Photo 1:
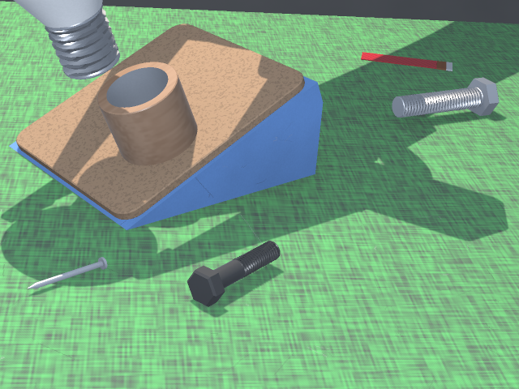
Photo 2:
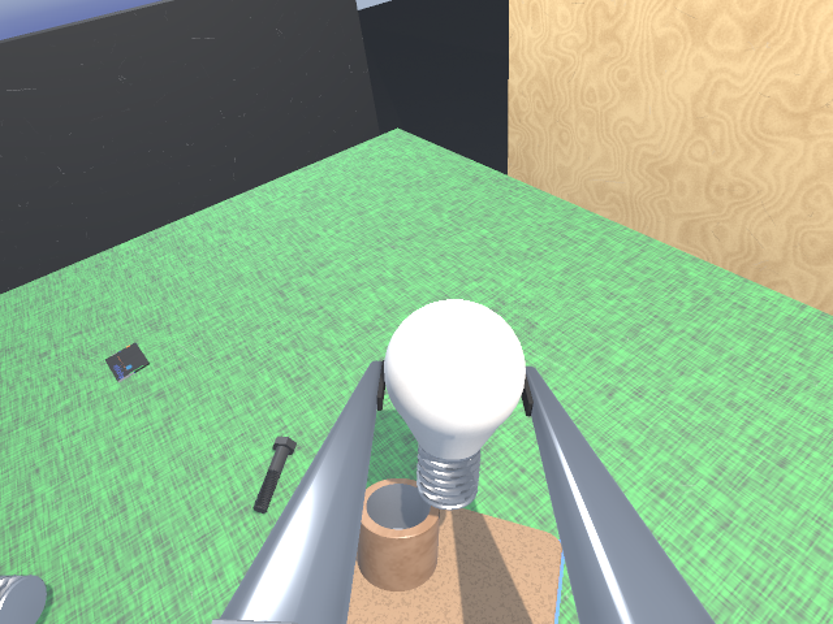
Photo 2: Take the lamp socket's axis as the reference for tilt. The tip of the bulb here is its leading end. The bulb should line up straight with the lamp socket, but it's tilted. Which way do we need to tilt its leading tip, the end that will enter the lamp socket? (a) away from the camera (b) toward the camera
b
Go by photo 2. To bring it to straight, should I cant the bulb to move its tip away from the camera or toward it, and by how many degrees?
Tip toward the camera, 3.1°
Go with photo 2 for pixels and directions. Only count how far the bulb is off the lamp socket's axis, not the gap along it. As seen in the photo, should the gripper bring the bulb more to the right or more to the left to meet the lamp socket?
It should bring it more to the left.
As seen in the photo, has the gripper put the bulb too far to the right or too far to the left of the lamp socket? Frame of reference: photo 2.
It has put it too far to the right.
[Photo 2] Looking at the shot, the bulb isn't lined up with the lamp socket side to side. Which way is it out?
Right
